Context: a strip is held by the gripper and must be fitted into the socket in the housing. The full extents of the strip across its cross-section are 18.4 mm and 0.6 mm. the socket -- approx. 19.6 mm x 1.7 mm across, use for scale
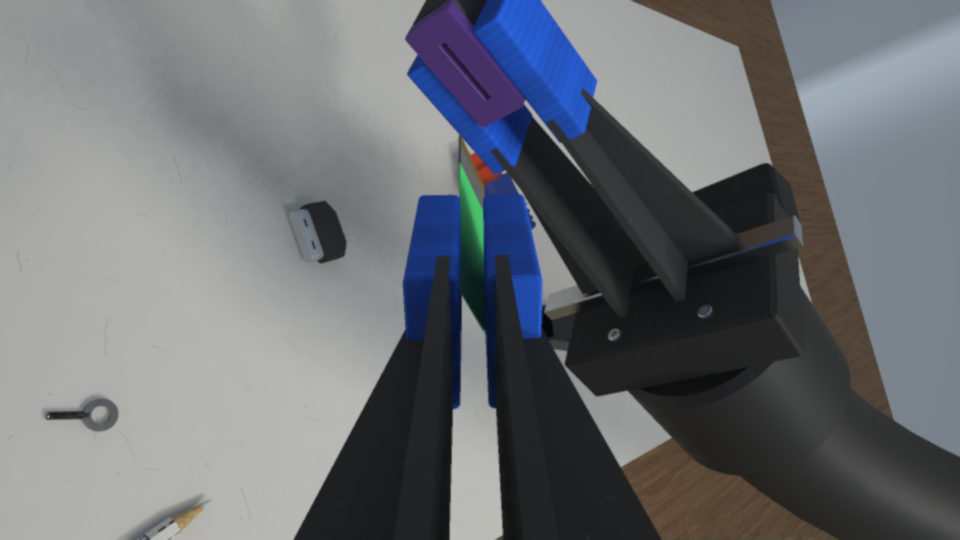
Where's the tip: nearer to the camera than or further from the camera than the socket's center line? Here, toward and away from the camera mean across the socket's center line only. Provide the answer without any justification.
further
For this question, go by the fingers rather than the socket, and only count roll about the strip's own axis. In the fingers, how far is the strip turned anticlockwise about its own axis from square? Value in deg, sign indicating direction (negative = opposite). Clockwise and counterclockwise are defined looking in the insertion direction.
+18.3
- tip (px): (472, 162)
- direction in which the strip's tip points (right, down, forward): [-0.02, -0.78, 0.62]
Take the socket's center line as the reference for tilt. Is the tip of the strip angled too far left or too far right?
Too far left
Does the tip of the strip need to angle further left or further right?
Further right
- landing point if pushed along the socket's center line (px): (495, 97)
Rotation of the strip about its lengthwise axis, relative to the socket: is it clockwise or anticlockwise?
clockwise
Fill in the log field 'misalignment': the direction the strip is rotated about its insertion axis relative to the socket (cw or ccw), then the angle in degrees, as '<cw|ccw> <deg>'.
cw 21.7
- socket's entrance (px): (465, 72)
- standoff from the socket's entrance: 27.5 mm
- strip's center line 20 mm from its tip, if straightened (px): (451, 217)
